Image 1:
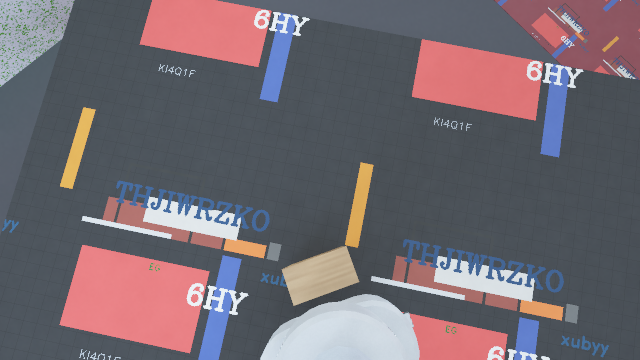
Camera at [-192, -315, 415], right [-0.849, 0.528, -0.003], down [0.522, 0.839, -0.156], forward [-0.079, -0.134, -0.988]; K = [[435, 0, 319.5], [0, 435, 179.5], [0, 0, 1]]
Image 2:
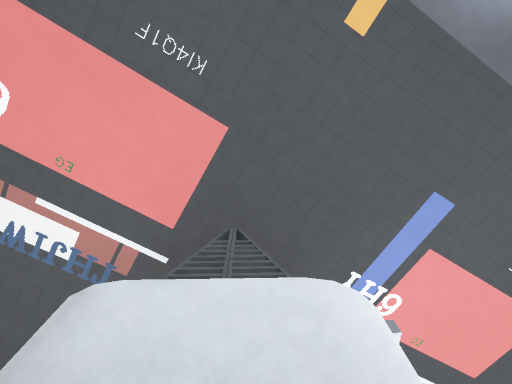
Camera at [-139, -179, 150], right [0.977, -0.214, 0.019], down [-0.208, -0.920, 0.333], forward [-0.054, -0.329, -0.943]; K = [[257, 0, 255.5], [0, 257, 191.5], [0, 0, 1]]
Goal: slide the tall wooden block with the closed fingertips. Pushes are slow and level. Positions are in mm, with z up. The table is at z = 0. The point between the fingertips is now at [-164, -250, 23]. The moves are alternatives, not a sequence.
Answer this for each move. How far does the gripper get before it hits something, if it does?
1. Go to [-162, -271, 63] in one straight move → All the way
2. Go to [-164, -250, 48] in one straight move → All the way
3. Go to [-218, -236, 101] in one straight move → All the way
